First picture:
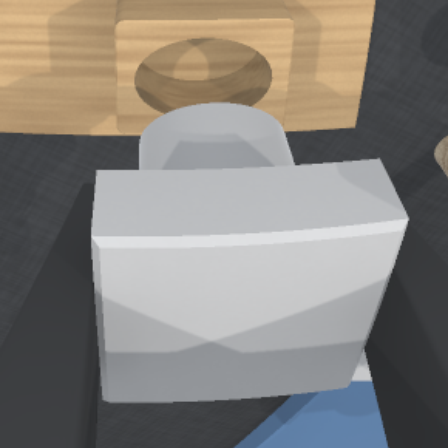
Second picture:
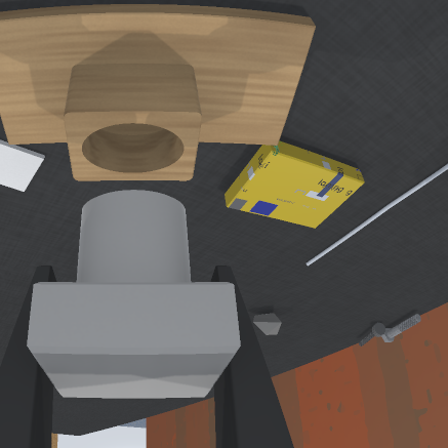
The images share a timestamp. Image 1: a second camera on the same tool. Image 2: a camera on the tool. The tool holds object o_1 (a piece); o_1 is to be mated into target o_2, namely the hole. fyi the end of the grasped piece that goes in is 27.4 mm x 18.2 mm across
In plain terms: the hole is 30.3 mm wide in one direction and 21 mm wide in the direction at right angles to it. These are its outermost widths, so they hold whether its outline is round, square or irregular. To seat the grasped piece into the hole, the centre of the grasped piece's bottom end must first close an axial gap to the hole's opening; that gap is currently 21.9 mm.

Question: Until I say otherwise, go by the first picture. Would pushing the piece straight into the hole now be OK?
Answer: Yes. It's lined up and straight, so guide it straight in.
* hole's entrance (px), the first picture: x=203, y=80
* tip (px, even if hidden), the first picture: x=212, y=138
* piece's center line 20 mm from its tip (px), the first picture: x=223, y=209
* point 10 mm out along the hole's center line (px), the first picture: x=207, y=105
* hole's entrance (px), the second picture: x=132, y=149
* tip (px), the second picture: x=133, y=208
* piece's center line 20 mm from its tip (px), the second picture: x=133, y=275
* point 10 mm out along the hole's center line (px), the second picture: x=132, y=174
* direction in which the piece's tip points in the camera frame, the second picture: [0.00, -0.87, 0.50]
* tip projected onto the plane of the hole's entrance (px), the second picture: x=133, y=149
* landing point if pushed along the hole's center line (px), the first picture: x=203, y=79
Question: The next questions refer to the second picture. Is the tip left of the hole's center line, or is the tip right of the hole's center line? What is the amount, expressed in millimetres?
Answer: 0 mm
